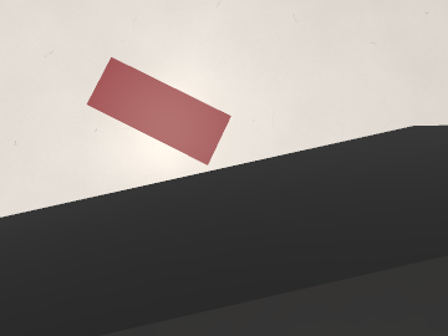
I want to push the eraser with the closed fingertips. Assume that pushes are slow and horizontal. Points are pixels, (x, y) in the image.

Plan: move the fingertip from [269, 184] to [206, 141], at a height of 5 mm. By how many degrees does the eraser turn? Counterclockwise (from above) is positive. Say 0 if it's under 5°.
0
